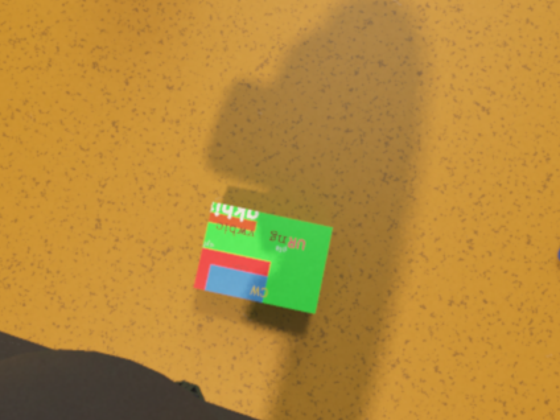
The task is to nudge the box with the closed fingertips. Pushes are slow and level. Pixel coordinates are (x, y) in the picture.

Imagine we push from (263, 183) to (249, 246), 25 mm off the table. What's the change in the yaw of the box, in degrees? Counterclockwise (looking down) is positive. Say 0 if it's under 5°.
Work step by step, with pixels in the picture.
In the picture, it goes mostly down.
The center of mass is at (264, 257).
The push's line passes left of the center of mass.
Pushing down, left of the center of mass, turns it counterclockwise.
Answer: 15
